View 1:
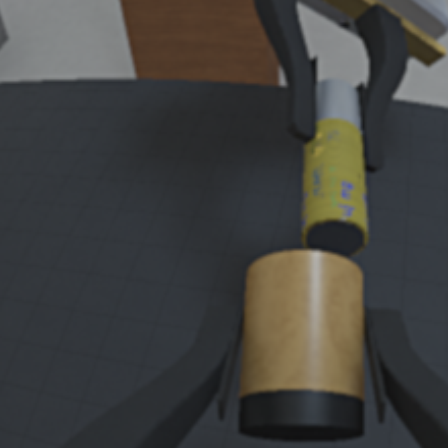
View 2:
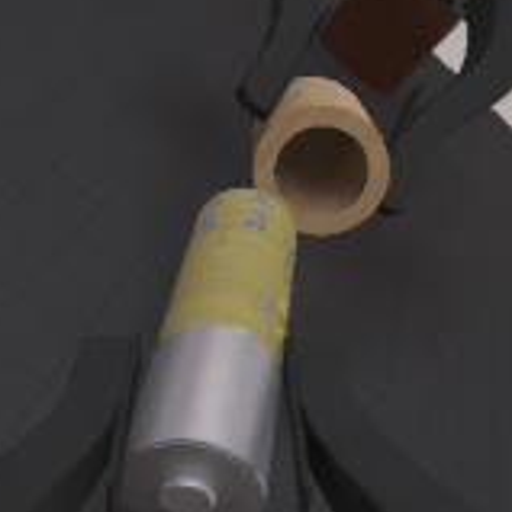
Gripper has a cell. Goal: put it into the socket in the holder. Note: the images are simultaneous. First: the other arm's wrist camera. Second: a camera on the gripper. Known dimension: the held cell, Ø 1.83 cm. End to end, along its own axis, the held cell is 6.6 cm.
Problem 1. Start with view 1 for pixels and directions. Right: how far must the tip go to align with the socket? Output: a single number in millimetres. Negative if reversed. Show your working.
Tip at (335, 240), socket at (304, 277)
Gap along the axis ≈ 18.0 mm
Pushed straight in, it lands at (335, 300)
Its miss has a component of 30.7 px right
Scale that way ≈ 4.03 px/mm
Offset = 30.7 / 4.03 = 7.6 mm
Answer: -7.6
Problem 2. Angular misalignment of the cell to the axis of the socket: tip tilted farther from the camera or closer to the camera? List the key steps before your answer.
Tip at (335, 240)
50 mm back along its center line: (333, 124)
If it were straight, that would be at (333, 106)
The difference has a component of 16.8 px farther from the camera
At about 2.0 px/mm, that's 16.8 / 2.0 = 8.4 mm
Its back end leans asin(8.4 / 50) = 10° that way, so its tip points closer to the camera
Answer: closer
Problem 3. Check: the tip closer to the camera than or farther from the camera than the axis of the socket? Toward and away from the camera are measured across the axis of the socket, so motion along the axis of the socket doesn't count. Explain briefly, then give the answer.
View 1: tip at (335, 240), socket at (304, 277)
View 2: tip at (246, 232), socket at (322, 171)
Let g be the gap along the axis, d the offset away from view 1's camera, and s the offset to the right in view 1
s ≈ 7.6 mm
In view 1 it looks 10.4 mm out along the axis: 0.91 g - 0.42 d + 0.01 s = 10.4
In view 2 it looks -16.2 mm across the axis (right is positive): -0.84 d - 0.54 s = -16.2
Solving: g = 18.0 mm, d = 14.4 mm
Answer: farther
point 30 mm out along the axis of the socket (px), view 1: (307, 173)
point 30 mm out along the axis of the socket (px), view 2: (337, 224)
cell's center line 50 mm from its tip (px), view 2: (207, 413)
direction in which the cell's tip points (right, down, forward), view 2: [0.14, -0.61, 0.78]
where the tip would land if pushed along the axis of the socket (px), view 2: (245, 200)
